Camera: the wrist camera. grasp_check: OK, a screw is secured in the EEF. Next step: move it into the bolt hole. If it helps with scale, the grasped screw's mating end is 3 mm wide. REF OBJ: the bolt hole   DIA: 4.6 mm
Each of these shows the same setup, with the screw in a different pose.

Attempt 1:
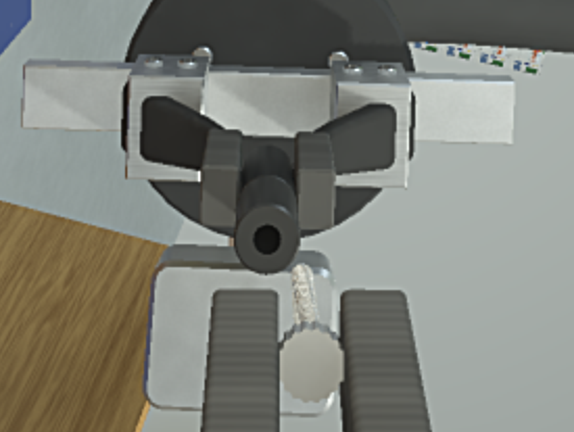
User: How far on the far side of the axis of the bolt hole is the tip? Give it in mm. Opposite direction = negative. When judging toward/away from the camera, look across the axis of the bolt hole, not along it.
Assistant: -2.8
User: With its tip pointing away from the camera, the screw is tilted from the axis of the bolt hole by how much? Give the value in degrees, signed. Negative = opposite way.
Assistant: 0
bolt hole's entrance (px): (267, 239)
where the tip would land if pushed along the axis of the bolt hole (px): (295, 219)
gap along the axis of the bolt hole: 25.9 mm

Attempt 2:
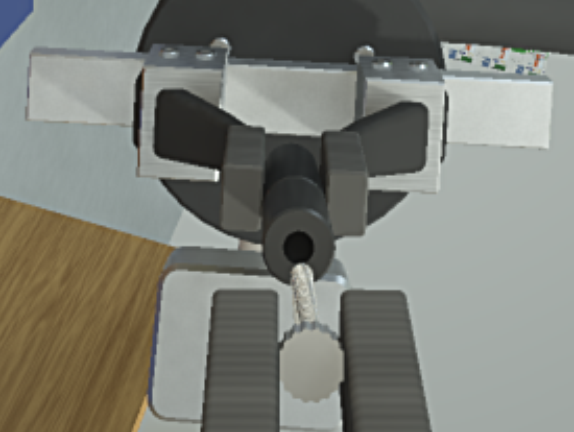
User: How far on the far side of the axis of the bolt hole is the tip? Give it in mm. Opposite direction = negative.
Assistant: 0.0
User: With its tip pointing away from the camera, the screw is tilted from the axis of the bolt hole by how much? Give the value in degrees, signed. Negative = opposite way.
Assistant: 0
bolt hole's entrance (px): (298, 247)
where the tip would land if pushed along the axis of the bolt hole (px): (298, 247)
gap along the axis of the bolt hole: 11.4 mm
